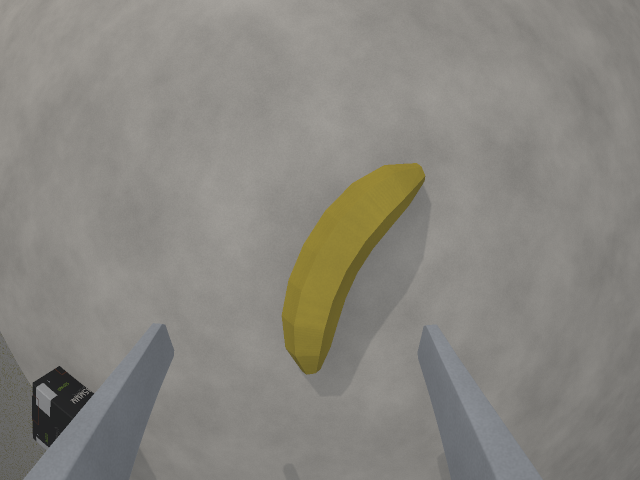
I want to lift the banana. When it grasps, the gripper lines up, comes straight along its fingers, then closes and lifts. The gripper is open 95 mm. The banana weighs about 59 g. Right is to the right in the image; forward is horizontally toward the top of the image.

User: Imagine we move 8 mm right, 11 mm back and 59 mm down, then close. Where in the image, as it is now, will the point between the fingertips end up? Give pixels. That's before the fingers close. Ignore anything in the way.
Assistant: [314, 319]

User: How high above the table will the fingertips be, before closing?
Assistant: 7 mm

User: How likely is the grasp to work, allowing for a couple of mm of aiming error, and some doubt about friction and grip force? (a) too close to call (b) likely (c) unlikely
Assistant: b
